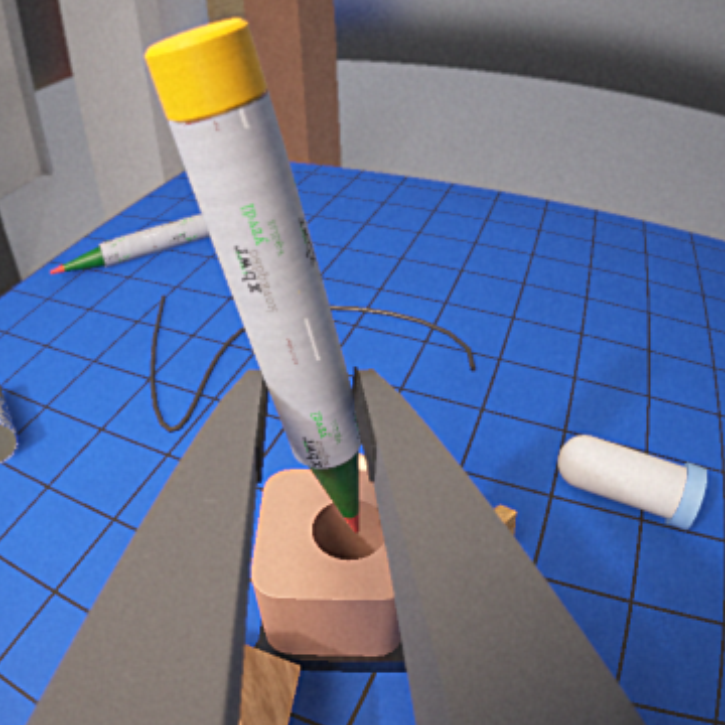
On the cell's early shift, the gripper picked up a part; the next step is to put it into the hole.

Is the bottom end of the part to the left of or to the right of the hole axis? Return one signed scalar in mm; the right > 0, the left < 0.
2.1

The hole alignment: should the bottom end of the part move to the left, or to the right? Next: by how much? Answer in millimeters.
left, 2.1 mm

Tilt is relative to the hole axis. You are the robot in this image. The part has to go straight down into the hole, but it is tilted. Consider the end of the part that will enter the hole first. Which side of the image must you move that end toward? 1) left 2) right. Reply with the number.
1

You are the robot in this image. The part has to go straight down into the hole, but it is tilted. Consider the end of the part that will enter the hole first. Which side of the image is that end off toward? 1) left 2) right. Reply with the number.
2
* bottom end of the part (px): (356, 530)
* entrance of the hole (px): (349, 528)
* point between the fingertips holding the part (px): (310, 382)
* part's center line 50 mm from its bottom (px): (319, 415)
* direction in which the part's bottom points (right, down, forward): [0.25, 0.75, 0.61]
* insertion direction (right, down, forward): [0.07, 0.77, 0.63]
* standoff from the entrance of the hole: 2.2 mm
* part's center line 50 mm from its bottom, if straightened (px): (356, 411)
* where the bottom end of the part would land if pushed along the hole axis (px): (356, 534)
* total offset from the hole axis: 3.1 mm
